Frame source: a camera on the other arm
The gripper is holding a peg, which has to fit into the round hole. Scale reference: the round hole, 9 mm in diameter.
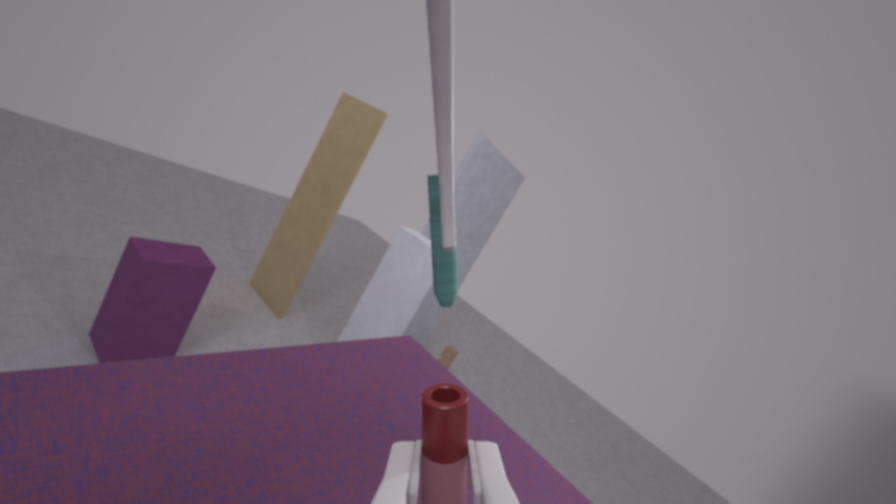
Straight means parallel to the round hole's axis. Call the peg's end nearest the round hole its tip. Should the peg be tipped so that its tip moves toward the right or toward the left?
Its tip should move toward the left.

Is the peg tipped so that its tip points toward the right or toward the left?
Its tip points toward the right.

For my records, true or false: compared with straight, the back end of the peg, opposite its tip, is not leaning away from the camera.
True

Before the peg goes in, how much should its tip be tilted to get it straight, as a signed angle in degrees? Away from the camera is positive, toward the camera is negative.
-5°

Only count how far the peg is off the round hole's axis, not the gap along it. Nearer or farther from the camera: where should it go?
nearer

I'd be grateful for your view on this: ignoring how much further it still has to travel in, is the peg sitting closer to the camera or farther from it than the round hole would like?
farther
